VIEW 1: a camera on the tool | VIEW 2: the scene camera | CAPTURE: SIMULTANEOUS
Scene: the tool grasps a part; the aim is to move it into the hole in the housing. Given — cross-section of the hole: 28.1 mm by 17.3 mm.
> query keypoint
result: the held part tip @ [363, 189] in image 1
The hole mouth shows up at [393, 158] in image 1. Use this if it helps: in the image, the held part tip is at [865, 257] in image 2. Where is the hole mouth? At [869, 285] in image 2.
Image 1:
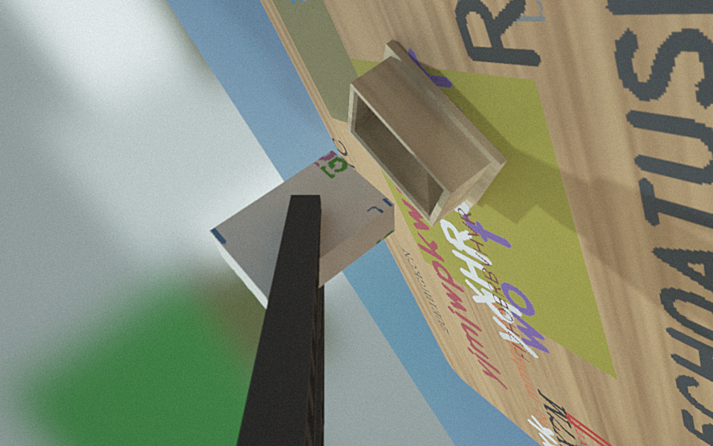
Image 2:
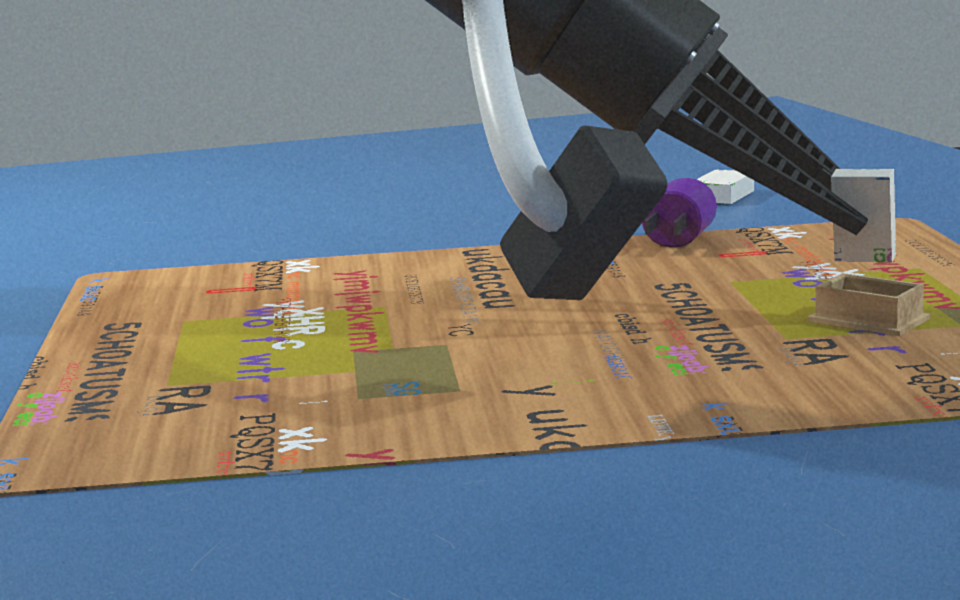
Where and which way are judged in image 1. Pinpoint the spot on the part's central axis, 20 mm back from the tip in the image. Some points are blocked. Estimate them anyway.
[290, 241]
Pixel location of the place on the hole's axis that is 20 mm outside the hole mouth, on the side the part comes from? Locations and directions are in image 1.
[322, 210]
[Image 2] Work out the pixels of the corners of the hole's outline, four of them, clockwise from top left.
[823, 285], [845, 274], [916, 284], [895, 296]
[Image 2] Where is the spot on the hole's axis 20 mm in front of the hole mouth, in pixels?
[870, 231]
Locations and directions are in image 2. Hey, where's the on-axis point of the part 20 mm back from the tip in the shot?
[863, 204]
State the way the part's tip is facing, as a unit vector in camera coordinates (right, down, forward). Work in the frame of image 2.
[0.11, 0.93, 0.34]
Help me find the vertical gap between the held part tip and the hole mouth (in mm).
10
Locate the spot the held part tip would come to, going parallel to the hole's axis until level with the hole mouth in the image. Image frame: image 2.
[864, 284]
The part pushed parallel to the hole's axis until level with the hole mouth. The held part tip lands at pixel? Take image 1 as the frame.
[398, 164]
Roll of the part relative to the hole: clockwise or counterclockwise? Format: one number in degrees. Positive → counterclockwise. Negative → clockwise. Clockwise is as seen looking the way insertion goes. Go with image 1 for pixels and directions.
17
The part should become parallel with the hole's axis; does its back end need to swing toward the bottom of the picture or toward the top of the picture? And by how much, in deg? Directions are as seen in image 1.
1 degree down
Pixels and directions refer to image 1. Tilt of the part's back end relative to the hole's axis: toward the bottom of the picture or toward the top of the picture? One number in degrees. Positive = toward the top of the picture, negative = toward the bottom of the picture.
1
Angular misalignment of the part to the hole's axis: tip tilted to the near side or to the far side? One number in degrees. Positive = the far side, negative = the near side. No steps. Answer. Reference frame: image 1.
6
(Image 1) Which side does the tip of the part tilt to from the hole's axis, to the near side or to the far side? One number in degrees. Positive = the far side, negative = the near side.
6
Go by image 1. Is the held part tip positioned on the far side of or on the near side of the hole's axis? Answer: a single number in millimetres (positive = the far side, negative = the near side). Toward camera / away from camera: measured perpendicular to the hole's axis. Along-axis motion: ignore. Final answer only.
-1
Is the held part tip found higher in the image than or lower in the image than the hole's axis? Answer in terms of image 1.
lower
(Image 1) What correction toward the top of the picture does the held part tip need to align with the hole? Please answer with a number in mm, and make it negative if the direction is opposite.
2
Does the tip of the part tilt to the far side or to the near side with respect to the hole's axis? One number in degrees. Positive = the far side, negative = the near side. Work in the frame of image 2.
5
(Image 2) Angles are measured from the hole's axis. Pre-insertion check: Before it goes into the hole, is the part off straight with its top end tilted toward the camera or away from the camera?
Its top end is tilted 5° toward the camera.
